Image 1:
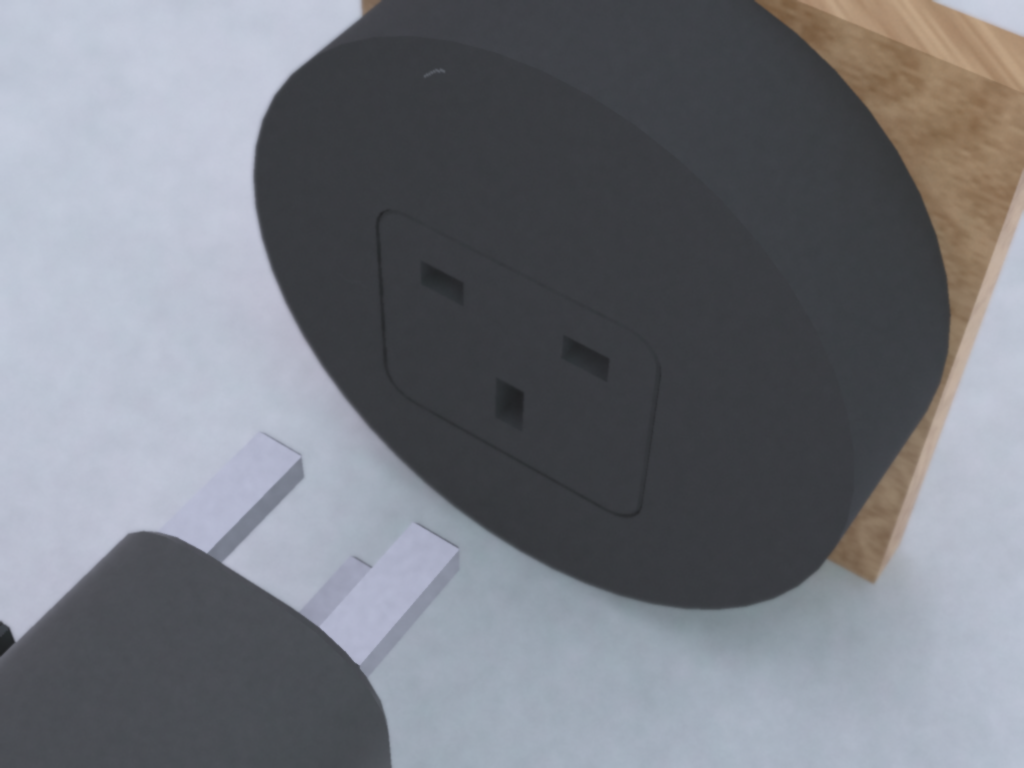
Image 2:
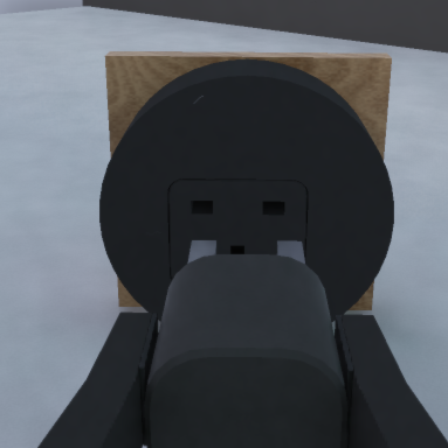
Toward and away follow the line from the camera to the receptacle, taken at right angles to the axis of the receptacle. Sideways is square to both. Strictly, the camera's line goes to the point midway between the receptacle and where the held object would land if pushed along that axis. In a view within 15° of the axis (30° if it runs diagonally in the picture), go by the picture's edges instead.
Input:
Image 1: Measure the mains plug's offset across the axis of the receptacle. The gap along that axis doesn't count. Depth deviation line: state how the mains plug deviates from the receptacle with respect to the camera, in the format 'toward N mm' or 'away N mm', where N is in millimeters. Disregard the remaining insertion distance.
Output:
toward 4.2 mm
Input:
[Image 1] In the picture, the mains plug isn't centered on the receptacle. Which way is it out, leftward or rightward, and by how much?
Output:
Rightward, 1.2 mm
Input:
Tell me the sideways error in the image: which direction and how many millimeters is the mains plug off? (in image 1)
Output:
Right, 1.2 mm
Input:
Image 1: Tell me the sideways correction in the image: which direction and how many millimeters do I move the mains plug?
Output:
Left, 1.2 mm
